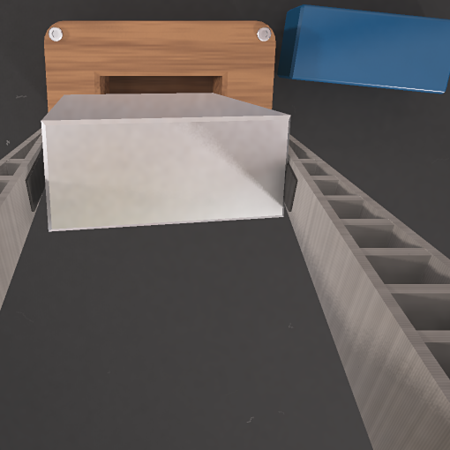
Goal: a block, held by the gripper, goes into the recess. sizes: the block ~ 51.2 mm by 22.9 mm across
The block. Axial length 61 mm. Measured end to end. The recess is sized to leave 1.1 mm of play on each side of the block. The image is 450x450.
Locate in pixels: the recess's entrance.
[161, 105]
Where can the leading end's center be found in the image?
[140, 126]
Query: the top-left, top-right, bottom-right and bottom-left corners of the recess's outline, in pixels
[98, 76], [223, 76], [221, 133], [100, 133]
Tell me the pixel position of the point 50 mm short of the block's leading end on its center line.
[163, 160]
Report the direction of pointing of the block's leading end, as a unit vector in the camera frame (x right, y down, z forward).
[-0.16, -0.22, 0.96]
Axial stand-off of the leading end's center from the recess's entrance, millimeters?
Hard to tell from nearly end-on: about 21 to 40 mm. A side view would settle it.
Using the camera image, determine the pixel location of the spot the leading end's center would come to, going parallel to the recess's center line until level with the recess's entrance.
[144, 113]
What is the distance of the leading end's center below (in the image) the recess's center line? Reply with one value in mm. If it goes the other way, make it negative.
3
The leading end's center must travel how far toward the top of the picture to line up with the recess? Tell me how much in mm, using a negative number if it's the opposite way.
3
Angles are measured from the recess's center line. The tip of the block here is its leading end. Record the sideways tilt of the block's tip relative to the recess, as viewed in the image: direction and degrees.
Left, 9°
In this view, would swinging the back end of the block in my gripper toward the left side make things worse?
No
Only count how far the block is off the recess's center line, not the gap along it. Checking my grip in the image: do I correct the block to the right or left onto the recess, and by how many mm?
Right, 7 mm
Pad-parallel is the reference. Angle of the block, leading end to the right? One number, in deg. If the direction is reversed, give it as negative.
-9
